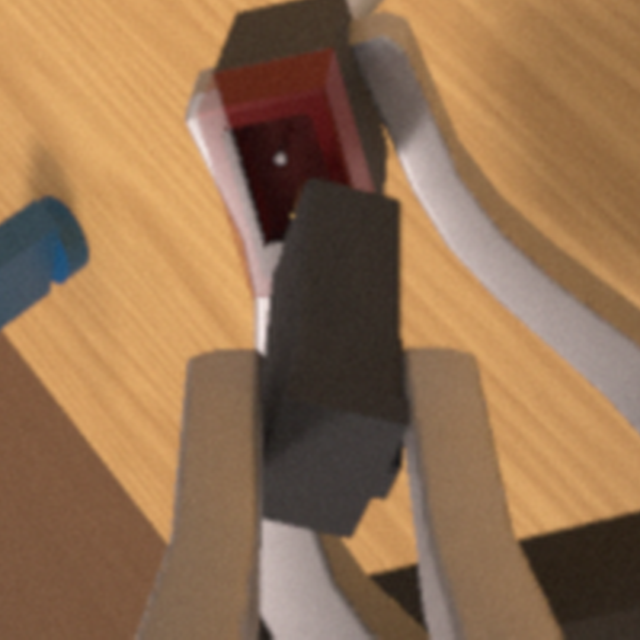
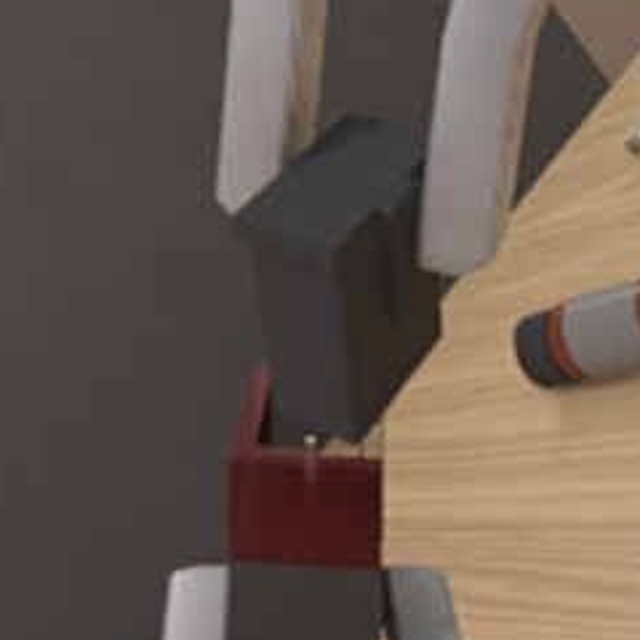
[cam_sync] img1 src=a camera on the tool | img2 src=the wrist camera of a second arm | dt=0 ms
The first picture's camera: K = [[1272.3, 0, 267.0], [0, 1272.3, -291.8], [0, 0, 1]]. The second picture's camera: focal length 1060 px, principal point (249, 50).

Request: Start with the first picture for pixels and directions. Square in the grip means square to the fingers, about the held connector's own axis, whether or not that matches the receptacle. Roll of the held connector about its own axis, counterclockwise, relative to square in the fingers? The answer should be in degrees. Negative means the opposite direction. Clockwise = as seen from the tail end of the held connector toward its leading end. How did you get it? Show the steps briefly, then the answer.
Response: Across its leading end, its midline runs from (288, 229) to (381, 250)
Square in the fingers, that would run from (287, 236) to (383, 243)
So it's rolled about 14° clockwise
Final answer: -14
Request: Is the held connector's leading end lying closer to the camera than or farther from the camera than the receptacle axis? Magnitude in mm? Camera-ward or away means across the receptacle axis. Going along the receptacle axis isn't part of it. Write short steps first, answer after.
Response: The first picture: leading end at (334, 239), receptacle at (287, 197)
The second picture: leading end at (361, 371), receptacle at (312, 407)
Let g be the gap along the axis, d the offset away from the first picture's camera, and s the offset to the right in the first picture
s ≈ 4.9 mm
In the first picture it looks 2.5 mm out along the axis: 0.51 g + 0.86 d - 0.03 s = 2.5
In the second picture it looks 3.0 mm out along the axis: 0.91 g - 0.37 d - 0.2 s = 3.0
Solving: g = 4.5 mm, d = 0.4 mm
Final answer: 0.4 mm farther
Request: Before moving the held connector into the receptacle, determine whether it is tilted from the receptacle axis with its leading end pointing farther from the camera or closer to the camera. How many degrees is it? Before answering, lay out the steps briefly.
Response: If it were straight, the held connector would be seen about 32° from end-on
It's seen about 53° from end-on
Its tail end leans 53 - 32 = 21° farther from the camera, so its leading end points closer to the camera
Final answer: 21° closer
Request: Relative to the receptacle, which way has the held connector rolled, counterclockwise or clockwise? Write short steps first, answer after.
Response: Across its leading end, its midline runs from (288, 229) to (381, 250)
Matched to the receptacle, that would run from (289, 245) to (381, 234)
So it's rolled about 31° clockwise
Final answer: Clockwise
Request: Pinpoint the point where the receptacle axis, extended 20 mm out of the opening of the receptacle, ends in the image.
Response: (257, 334)
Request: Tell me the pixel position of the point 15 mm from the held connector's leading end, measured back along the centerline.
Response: (325, 405)
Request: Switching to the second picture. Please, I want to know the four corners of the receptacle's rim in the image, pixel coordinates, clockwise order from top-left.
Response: (271, 370), (363, 374), (360, 452), (253, 446)
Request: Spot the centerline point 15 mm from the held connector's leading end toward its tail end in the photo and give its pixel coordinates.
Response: (346, 229)
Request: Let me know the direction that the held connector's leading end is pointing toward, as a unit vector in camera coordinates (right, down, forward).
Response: [0.12, 0.88, 0.45]
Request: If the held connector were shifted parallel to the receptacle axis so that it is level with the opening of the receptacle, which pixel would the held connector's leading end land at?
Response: (360, 422)
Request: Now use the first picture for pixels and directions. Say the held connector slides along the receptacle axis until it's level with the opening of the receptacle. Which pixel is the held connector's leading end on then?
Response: (338, 212)
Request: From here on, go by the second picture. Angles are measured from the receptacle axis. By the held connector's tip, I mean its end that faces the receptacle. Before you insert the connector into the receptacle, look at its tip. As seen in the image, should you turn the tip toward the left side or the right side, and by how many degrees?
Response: The left side, 5 degrees
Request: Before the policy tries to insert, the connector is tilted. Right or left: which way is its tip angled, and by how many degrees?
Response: Right, 5 degrees
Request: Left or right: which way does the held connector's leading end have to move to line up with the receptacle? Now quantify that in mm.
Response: 4.2 mm left
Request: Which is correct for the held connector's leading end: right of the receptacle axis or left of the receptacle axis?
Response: Right
